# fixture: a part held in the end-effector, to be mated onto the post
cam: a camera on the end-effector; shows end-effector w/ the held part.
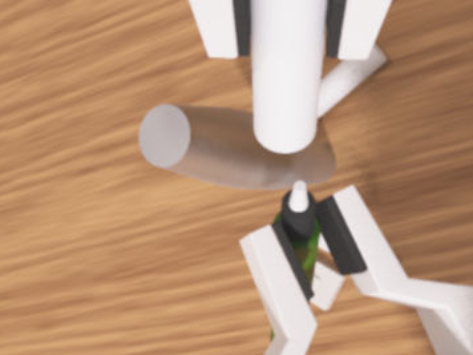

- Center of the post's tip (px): (299, 186)
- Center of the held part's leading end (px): (284, 127)
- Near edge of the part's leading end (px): (283, 153)
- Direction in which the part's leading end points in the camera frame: [0.03, 0.45, 0.89]
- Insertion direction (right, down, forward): [0.03, 0.41, 0.91]
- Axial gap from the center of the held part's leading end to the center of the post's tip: 1.5 mm
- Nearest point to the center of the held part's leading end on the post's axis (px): (300, 182)
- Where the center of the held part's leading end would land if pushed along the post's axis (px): (284, 131)
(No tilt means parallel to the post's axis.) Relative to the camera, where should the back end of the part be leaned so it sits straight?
Toward the camera
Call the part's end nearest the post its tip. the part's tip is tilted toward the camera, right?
yes
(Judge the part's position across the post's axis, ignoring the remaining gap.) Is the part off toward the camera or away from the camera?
away from the camera
